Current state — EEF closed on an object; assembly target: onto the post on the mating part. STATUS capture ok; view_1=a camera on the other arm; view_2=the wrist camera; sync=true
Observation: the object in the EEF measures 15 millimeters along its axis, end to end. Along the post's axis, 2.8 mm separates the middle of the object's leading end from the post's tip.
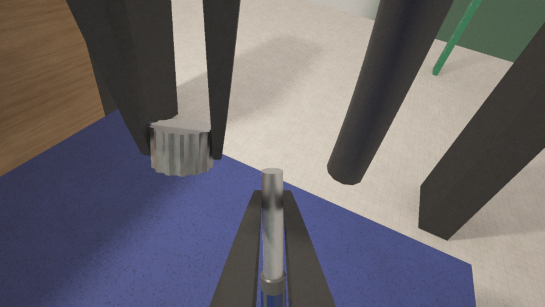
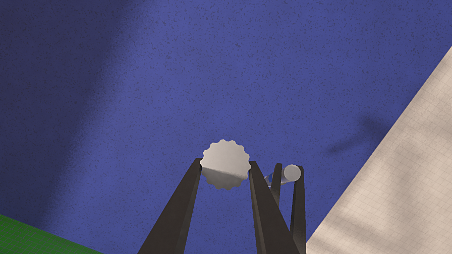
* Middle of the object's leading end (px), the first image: (183, 164)
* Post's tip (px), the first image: (272, 170)
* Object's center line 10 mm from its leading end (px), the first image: (183, 139)
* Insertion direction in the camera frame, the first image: [0.01, 0.98, 0.22]
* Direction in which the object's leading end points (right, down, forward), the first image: [-0.09, 0.94, 0.33]
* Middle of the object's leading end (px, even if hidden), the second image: (225, 163)
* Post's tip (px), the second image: (292, 172)
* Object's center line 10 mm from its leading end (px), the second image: (225, 164)
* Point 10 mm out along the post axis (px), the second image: (296, 171)
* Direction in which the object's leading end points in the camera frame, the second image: [0.00, 0.13, 0.99]
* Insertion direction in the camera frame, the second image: [0.09, 0.25, 0.97]
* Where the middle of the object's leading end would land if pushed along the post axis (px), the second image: (226, 164)
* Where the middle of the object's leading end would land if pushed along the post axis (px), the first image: (183, 171)

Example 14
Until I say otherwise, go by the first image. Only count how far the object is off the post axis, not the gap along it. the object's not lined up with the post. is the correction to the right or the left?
to the right

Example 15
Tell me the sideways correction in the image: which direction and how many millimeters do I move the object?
Right, 33.8 mm

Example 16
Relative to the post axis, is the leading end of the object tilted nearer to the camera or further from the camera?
Further

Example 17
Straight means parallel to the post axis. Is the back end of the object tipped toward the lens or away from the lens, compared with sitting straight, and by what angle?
Toward the lens, 7°

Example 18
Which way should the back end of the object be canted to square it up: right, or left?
It should be canted left.

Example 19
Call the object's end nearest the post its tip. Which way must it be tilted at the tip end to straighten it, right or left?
right

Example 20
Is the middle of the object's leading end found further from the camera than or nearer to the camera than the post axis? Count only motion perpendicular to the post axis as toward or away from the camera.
Further

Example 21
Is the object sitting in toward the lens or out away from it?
out
